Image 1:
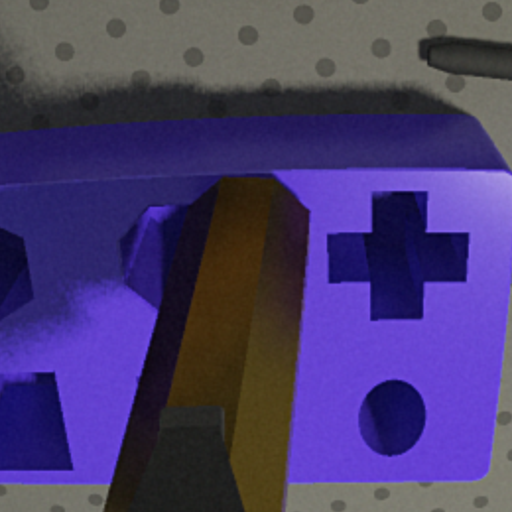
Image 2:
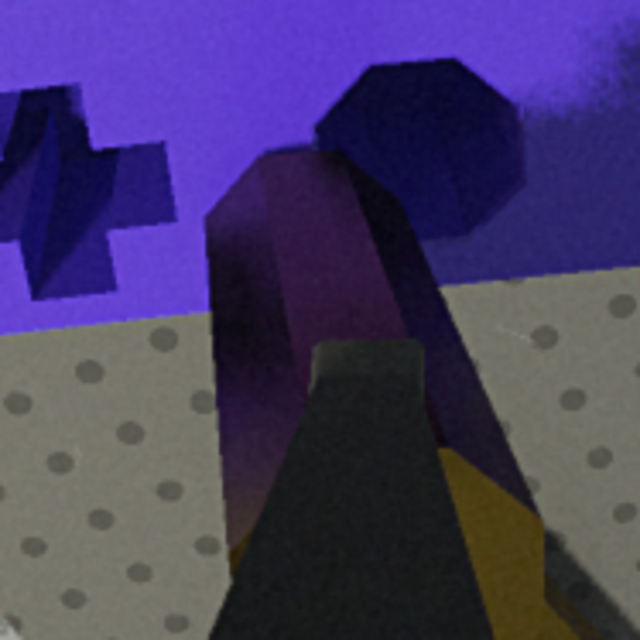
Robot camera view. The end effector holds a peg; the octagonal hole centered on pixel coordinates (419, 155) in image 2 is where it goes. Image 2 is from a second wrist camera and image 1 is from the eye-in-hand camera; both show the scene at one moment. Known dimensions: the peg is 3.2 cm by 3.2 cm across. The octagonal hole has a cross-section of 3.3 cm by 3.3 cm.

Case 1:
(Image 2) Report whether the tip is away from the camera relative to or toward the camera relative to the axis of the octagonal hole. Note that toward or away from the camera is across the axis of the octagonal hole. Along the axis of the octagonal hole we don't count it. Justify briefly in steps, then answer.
Image 2: tip at [304, 246], octagonal hole at [419, 155]
Image 1: tip at [249, 229], octagonal hole at [180, 262]
Let g be the gap along the axis, d the offset away from image 2's camera, and s the offset to the right in image 2
s ≈ -20.6 mm
In image 2 it looks 10.6 mm out along the axis: 0.45 g + 0.89 d + 0.08 s = 10.6
In image 1 it looks -13.1 mm out along the axis: 0.43 g - 0.84 d + 0.32 s = -13.1
Solving: g = 5.9 mm, d = 10.8 mm
Answer: Away
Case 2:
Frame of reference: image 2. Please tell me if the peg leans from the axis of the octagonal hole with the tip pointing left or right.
Left
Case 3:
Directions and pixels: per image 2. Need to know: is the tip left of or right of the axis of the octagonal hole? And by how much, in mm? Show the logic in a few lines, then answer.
Tip at [304, 246], octagonal hole at [419, 155]
Gap along the axis ≈ 5.8 mm
Pushed straight in, it lands at [303, 229]
Its miss has a component of 125.3 px left
Scale that way ≈ 6.07 px/mm
Offset = 125.3 / 6.07 = 20.6 mm
Answer: Left, 20.6 mm
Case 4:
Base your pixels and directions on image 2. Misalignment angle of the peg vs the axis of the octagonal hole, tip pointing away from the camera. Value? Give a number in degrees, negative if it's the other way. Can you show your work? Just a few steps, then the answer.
If it were straight, the peg would be seen about 30° from end-on
It's seen about 19° from end-on
Its tail end leans 30 - 19 = 11° toward the camera, so its tip points away from the camera
Answer: 11
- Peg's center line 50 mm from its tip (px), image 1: [227, 351]
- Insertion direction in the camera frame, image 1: [0.08, -0.57, 0.81]
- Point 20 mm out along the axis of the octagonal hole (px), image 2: [432, 213]
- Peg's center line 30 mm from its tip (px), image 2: [320, 313]
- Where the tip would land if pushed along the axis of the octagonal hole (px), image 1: [250, 221]
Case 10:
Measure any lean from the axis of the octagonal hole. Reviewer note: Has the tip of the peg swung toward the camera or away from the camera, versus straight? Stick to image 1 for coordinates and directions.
The tip has swung 11° toward the camera.
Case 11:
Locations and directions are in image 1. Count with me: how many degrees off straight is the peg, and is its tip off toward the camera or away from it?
11 degrees, toward the camera.
